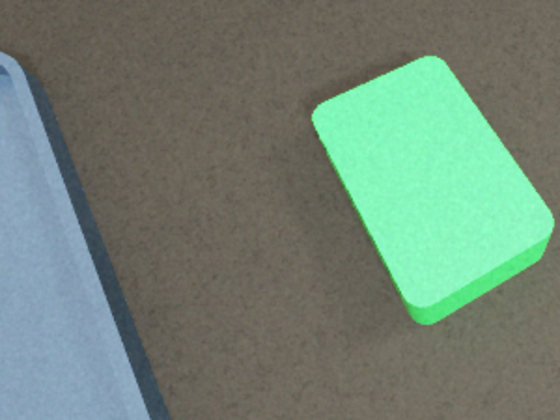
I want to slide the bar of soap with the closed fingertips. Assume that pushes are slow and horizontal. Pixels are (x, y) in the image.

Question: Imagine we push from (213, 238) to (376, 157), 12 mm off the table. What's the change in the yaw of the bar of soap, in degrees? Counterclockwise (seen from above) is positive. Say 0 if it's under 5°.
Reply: -22
